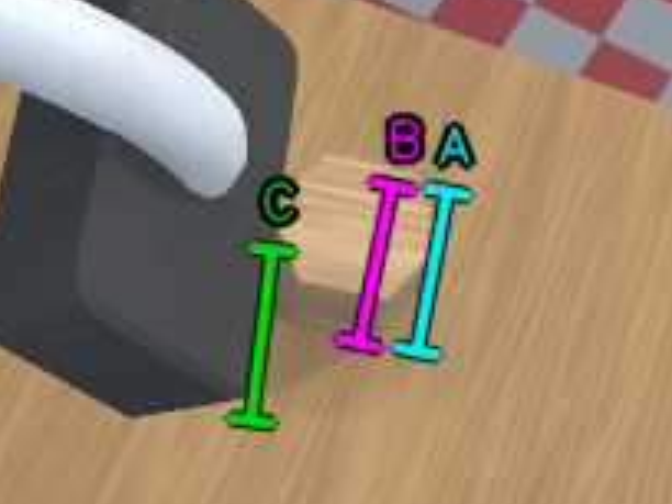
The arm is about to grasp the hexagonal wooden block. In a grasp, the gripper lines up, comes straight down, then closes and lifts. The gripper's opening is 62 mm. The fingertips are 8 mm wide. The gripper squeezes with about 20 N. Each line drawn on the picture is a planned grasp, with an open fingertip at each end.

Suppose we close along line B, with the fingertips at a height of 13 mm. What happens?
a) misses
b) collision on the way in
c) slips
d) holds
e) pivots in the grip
d
